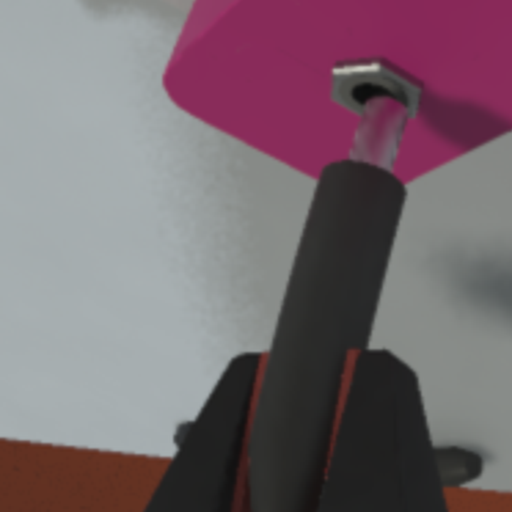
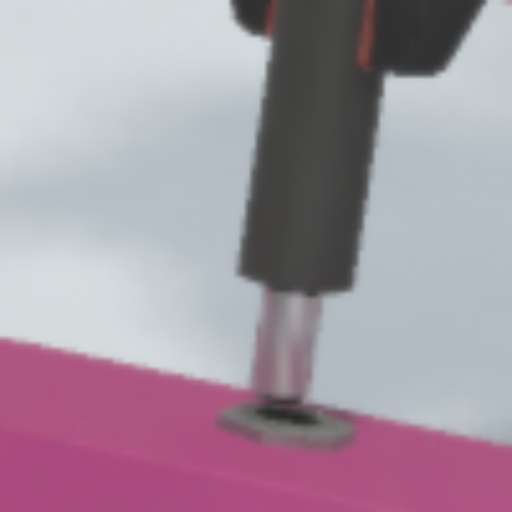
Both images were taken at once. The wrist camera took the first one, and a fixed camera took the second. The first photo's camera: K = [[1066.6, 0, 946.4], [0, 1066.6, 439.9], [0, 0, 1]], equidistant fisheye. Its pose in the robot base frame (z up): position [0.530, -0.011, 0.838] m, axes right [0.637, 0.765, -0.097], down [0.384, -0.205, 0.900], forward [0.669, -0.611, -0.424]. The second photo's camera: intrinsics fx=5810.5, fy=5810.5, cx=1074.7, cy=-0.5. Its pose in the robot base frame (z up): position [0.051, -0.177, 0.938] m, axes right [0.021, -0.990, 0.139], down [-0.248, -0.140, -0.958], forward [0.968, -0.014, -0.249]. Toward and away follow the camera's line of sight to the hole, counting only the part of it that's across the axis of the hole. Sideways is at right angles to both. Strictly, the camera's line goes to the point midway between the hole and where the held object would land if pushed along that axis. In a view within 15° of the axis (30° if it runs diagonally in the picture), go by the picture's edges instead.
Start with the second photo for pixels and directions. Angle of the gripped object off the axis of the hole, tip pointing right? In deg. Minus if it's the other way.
0.8
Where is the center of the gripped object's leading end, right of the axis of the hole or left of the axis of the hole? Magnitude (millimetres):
left, 1.2 mm
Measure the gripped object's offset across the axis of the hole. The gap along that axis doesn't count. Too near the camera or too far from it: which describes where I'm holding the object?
Too far from it.
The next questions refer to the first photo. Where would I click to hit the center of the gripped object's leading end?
[388, 105]
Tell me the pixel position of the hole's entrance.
[373, 96]
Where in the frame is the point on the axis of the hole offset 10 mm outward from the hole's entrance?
[351, 169]
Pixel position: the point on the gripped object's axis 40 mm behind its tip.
[300, 430]
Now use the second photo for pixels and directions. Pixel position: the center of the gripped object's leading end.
[277, 399]
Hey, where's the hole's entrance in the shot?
[288, 417]
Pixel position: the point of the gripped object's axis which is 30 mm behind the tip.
[326, 72]
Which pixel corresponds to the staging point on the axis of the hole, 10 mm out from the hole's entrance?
[306, 308]
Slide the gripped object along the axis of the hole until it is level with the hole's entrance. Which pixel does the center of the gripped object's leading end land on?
[275, 411]
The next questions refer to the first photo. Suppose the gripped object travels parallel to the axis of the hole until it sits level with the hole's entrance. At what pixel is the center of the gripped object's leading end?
[391, 97]
